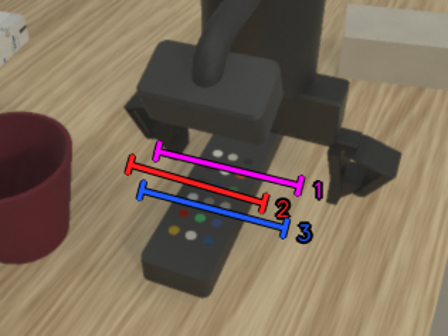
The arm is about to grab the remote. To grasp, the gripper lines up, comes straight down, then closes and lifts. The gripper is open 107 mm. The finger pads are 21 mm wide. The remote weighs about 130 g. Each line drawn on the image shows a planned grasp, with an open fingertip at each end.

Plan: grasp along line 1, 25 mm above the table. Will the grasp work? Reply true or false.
false
